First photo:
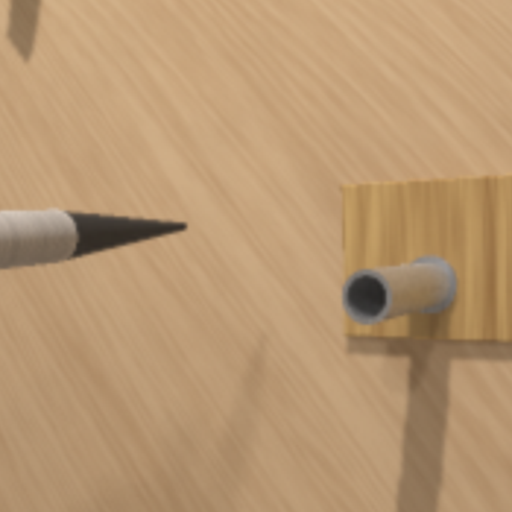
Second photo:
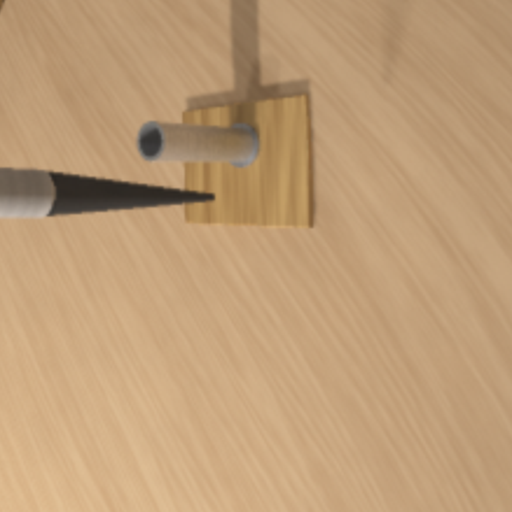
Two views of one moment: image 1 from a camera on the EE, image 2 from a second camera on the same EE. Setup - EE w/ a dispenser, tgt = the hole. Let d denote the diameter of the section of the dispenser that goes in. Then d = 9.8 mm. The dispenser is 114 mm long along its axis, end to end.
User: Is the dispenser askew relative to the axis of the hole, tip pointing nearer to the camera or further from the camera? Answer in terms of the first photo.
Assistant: further

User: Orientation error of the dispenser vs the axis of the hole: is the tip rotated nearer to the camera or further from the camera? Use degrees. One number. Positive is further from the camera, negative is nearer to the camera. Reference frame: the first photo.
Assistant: +7

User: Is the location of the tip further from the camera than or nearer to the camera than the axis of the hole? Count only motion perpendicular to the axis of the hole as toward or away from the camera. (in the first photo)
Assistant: further

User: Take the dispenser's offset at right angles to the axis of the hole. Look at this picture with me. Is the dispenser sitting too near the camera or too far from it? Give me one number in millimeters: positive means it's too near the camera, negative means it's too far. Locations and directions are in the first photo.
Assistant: -39.6 mm

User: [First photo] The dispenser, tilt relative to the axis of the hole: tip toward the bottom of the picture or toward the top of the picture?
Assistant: up
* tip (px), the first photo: (183, 226)
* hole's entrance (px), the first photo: (366, 297)
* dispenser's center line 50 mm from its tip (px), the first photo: (54, 236)
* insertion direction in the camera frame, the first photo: [0.65, 0.01, 0.76]
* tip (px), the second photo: (212, 197)
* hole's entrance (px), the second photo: (150, 141)
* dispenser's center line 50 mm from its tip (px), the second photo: (39, 193)
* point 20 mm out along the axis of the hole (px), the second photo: (104, 139)
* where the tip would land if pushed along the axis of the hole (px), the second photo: (253, 195)
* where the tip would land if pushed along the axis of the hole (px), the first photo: (224, 227)

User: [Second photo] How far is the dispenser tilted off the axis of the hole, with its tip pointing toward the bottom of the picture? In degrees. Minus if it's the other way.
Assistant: +3
